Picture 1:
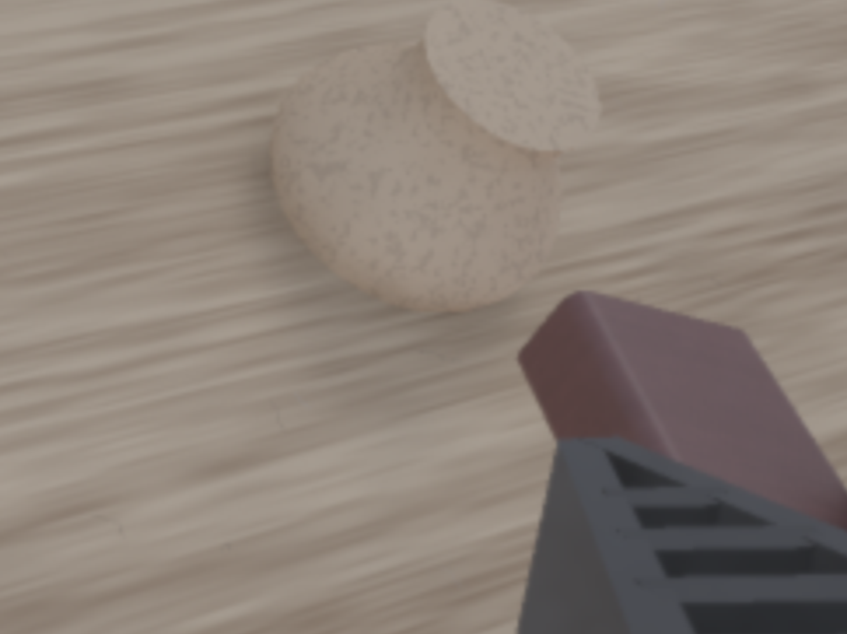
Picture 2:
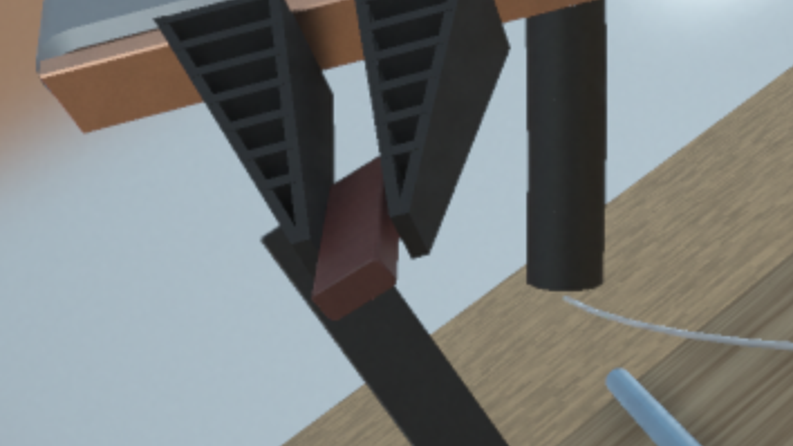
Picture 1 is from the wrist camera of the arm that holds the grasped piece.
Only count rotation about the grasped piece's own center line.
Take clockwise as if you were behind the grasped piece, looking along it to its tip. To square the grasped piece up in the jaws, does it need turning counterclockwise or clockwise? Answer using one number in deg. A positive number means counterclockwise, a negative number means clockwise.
18
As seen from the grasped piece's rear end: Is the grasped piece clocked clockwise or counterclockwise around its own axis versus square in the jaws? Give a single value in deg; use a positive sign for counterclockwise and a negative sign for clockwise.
-18
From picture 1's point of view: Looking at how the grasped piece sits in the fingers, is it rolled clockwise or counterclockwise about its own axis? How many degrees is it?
18° clockwise
